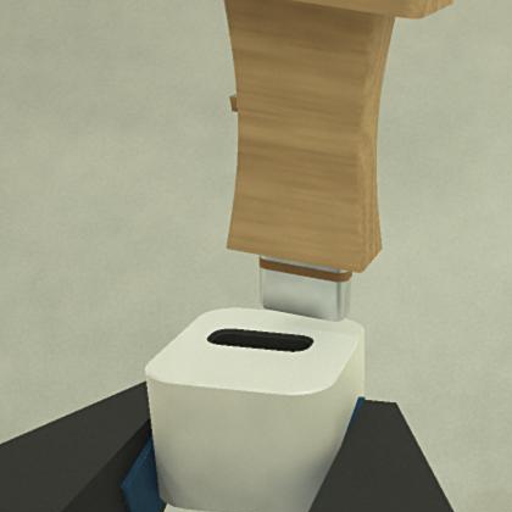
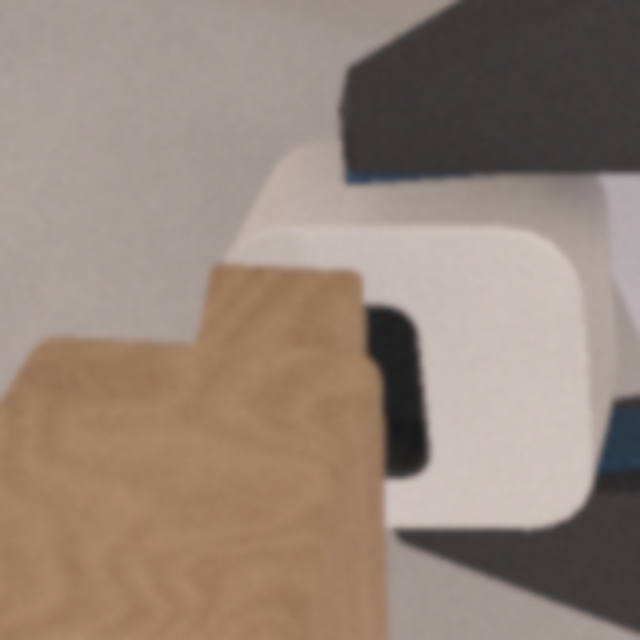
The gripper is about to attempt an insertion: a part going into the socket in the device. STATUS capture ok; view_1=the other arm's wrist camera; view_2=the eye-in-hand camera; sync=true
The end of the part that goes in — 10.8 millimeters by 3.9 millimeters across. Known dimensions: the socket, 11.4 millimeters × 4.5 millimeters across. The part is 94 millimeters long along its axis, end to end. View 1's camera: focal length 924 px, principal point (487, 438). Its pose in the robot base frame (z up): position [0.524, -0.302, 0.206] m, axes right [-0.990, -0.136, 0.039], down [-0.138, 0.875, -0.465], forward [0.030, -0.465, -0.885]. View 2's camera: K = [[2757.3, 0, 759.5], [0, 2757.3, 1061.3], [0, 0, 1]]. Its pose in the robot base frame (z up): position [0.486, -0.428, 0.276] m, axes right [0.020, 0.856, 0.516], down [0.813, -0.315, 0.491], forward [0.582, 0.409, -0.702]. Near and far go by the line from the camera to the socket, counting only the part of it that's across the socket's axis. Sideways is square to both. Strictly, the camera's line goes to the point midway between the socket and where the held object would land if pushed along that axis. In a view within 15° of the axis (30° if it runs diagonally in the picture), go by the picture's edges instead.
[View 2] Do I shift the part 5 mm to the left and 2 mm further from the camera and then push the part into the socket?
Not yet. That move goes the wrong way. Swing the part's back end 4.9° further from the camera, pivoting on its tip. Turn it 3.9° anticlockwise, as seen from its back end. Shift the part 5 mm to the right and 2 mm further from the camera. Then guide it straight in.
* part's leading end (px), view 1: (304, 309)
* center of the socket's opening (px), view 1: (260, 339)
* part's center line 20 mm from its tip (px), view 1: (309, 142)
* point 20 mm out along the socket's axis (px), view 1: (252, 169)
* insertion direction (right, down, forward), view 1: [-0.07, 0.89, 0.46]
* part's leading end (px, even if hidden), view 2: (309, 349)
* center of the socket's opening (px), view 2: (384, 393)
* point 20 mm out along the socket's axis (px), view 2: (328, 534)
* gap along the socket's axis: 3 mm
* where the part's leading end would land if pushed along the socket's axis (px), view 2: (318, 331)
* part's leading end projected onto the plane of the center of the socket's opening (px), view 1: (305, 331)

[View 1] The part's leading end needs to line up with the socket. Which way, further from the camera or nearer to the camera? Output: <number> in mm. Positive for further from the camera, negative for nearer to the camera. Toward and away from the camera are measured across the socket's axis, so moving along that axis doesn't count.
-2

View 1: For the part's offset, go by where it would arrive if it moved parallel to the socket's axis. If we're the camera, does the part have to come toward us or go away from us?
toward us
